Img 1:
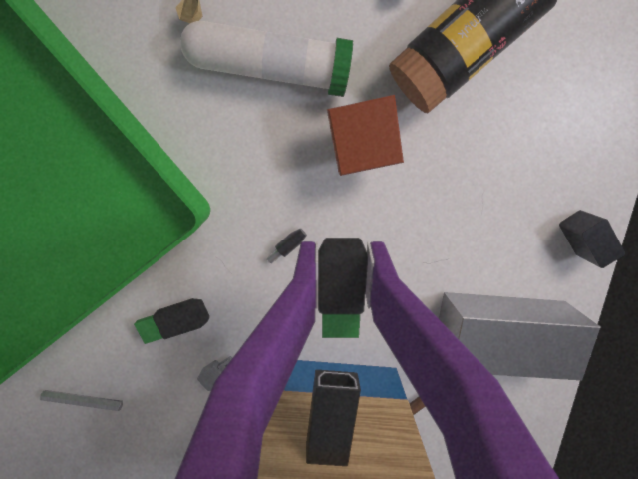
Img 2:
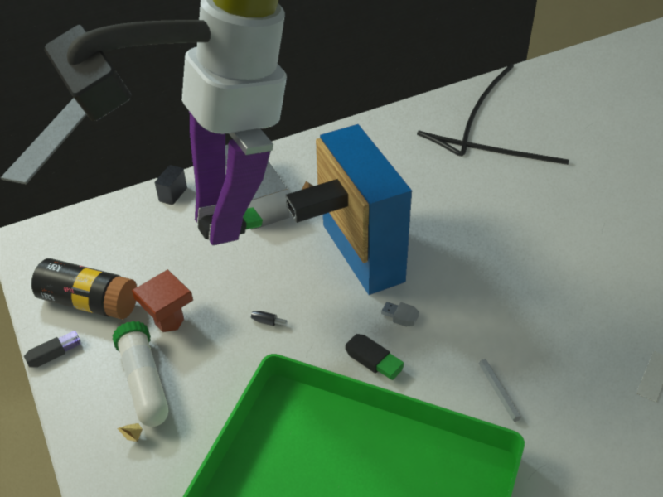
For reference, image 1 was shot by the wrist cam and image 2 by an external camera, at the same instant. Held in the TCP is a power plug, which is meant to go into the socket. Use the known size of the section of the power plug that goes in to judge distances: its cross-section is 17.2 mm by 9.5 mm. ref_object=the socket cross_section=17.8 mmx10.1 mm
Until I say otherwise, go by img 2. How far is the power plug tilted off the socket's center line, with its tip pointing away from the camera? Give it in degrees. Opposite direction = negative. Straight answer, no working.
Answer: 14
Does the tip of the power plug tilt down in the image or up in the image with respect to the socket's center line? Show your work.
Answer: Tip at (257, 217)
30 mm back along its center line: (223, 224)
If it were straight, that would be at (222, 228)
The difference has a component of 3.2 px up in the image
At about 1.25 px/mm, that's 3.2 / 1.25 = 2.6 mm
Its rear end leans asin(2.6 / 30) = 5° that way, so its tip points down in the image
Final answer: down
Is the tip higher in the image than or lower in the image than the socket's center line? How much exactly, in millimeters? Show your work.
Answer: Tip at (257, 217), socket at (290, 208)
Gap along the axis ≈ 30.4 mm
Pushed straight in, it lands at (291, 207)
Its miss has a component of 1.2 px up in the image
Scale that way ≈ 1.21 px/mm
Offset = 1.2 / 1.21 = 1.0 mm
Final answer: higher, 1.0 mm
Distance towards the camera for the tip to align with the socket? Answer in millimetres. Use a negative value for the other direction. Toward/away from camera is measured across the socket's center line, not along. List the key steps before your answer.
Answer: Img 2: tip at (257, 217), socket at (290, 208)
Img 1: tip at (339, 331), socket at (337, 380)
Let g be the gap along the axis, d the offset away from img 2's camera, and s the offset downward in img 2
s ≈ -1.0 mm
In img 2 it looks 28.2 mm out along the axis: 0.97 g + 0.24 d = 28.2
In img 1 it looks -2.1 mm across the axis (right is positive): 0.6 d - 0.8 s = -2.1
Solving: g = 30.3 mm, d = -4.8 mm
Final answer: -4.8
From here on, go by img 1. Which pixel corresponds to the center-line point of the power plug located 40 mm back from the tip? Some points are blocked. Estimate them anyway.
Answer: (342, 260)
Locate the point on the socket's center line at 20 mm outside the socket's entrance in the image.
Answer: (342, 345)
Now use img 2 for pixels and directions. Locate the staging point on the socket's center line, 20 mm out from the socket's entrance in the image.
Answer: (268, 215)
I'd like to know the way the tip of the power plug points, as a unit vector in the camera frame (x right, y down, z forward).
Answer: [0.84, -0.21, 0.50]
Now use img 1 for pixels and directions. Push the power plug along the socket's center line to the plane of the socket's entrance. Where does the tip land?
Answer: (332, 384)
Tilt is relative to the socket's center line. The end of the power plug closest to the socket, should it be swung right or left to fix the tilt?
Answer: It should be swung left.
